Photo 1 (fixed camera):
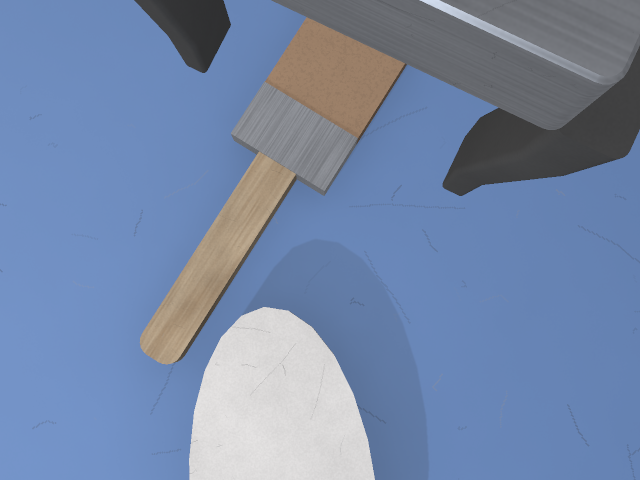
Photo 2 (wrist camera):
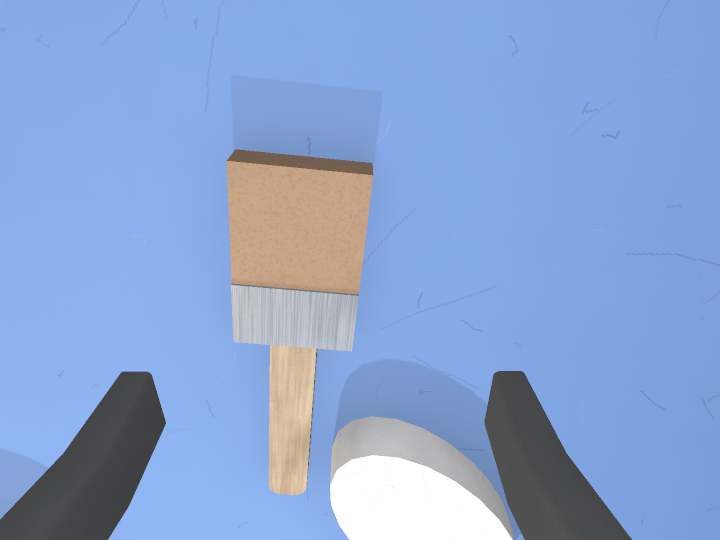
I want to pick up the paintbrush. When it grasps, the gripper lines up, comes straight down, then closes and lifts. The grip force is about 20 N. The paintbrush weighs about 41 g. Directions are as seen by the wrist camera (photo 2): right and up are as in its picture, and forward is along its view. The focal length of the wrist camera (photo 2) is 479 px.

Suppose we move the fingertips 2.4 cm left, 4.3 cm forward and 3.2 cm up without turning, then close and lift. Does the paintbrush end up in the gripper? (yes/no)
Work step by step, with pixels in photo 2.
Open fingertips: (142, 282) and (391, 282)
Their height above the table: 0.6 cm
Way in: clear.
The fingers overlap it by 0.7 cm from their tips.
Width at the pads: 4.4 cm
Once gripped, the pads press on it head-on.
Weight: about 41 g
Center of mass: (295, 327), 2.1 cm horizontally from the middle of where it's gripped
The pads can hold that.
Answer: yes

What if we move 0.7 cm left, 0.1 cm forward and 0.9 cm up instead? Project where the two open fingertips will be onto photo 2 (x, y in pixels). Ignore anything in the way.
(136, 367) and (464, 367)

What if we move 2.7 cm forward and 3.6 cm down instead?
(193, 485) and (466, 485)
